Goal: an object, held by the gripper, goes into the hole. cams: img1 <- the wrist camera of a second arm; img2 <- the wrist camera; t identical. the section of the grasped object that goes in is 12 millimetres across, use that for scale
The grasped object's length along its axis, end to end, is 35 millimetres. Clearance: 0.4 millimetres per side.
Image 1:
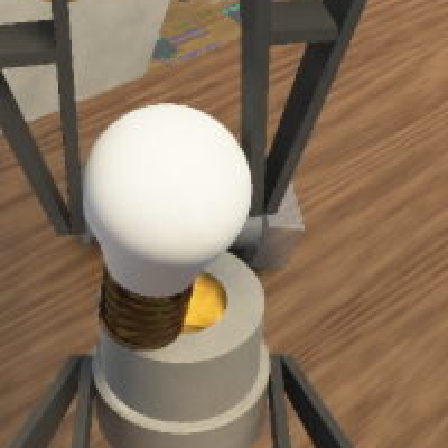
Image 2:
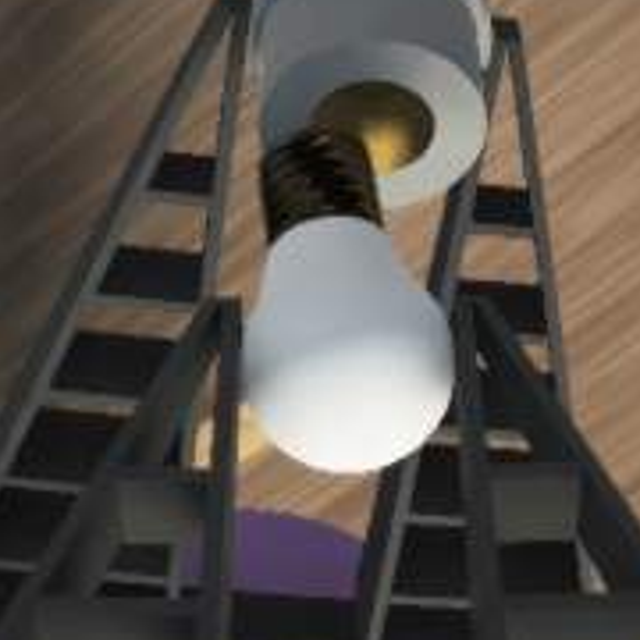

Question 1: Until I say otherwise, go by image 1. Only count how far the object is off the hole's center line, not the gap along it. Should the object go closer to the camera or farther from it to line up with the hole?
Farther
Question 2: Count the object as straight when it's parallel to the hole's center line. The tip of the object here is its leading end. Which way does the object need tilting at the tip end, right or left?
Right
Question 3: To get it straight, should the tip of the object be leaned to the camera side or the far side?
Lean it 5.1° to the camera side.
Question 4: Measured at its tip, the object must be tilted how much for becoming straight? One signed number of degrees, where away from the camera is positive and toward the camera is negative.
-5.1°
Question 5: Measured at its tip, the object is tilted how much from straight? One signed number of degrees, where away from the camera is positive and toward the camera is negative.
+5.1°
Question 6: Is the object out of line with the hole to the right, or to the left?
left
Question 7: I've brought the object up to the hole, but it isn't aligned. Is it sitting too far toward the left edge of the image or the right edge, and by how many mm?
The left edge, 5.5 mm
